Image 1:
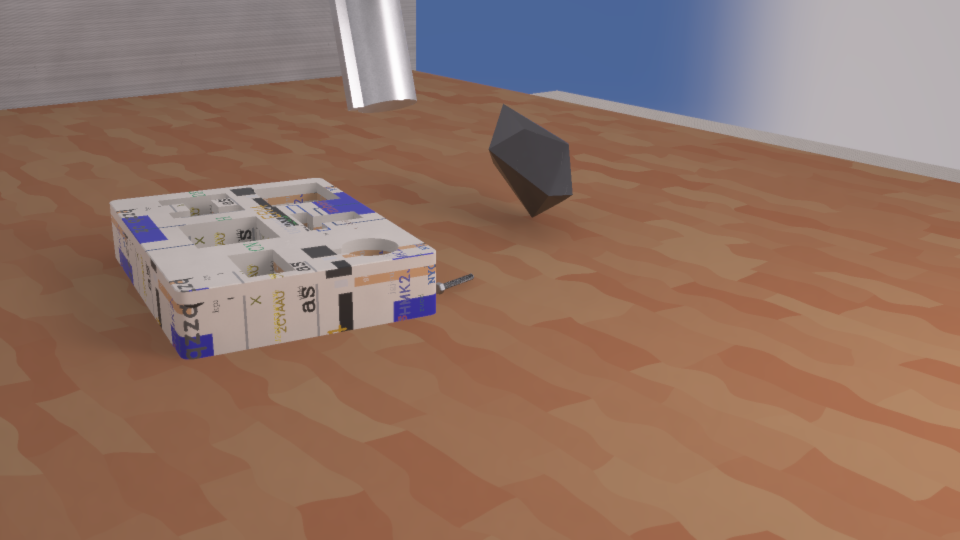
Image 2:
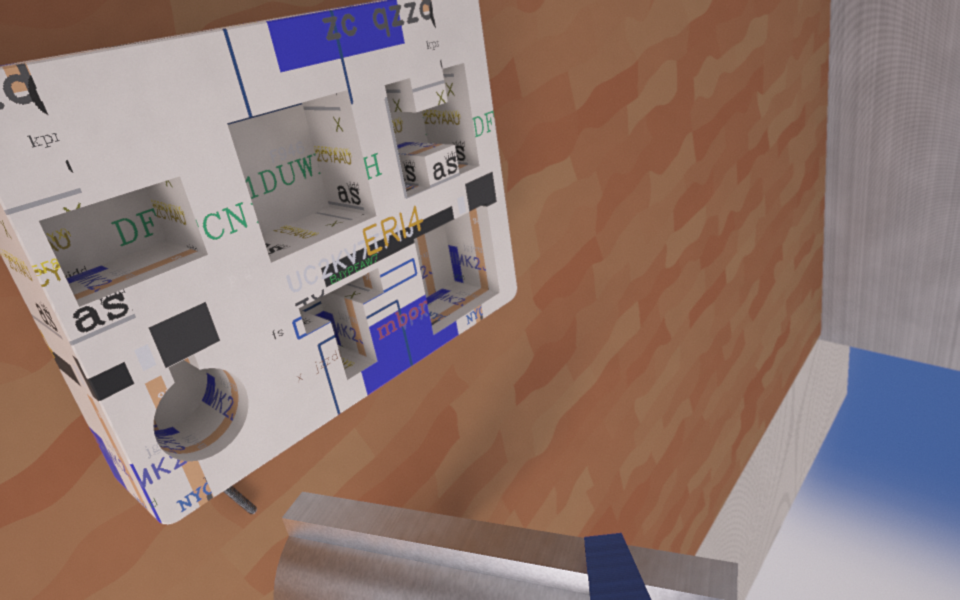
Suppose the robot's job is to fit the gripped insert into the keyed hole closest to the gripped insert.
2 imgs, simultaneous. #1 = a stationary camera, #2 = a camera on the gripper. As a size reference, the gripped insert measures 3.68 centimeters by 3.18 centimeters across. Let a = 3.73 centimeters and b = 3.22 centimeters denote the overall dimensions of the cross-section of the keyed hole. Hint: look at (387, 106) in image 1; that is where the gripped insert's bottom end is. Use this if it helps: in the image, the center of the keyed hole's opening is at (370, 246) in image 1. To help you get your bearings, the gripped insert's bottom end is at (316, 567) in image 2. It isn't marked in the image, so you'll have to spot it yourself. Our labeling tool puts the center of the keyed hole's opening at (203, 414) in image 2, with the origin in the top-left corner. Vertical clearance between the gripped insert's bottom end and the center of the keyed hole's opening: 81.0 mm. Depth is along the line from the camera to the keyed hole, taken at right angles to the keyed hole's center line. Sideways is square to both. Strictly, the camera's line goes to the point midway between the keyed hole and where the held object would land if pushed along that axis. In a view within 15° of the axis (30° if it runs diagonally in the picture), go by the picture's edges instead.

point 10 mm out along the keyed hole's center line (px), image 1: (369, 229)
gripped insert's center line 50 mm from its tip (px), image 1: (371, 12)
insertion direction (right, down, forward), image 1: [-0.01, 0.94, 0.33]
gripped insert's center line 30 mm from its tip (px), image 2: (426, 591)
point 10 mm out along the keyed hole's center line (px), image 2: (217, 424)
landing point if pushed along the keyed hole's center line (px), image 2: (173, 451)
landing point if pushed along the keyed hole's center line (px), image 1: (389, 251)
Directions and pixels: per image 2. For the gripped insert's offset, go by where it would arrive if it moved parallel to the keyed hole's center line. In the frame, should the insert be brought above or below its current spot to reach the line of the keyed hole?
Above
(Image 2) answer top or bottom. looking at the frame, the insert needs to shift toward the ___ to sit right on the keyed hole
top
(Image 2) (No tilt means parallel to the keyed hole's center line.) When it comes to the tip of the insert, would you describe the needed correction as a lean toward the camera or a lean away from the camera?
Away
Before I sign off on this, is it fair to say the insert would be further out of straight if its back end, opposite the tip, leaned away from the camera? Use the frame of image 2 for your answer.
Yes
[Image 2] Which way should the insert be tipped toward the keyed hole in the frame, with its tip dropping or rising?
rising
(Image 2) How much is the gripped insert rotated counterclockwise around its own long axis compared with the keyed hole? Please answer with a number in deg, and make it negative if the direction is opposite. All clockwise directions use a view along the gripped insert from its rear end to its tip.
1
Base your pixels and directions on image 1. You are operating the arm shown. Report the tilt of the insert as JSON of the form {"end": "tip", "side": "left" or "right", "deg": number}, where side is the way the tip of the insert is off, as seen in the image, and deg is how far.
{"end": "tip", "side": "right", "deg": 9}
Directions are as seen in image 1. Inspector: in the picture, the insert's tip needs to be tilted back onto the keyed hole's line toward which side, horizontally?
Left
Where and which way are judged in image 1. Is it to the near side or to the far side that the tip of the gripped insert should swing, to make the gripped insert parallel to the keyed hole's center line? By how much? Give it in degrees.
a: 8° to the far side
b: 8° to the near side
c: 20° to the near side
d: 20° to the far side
d
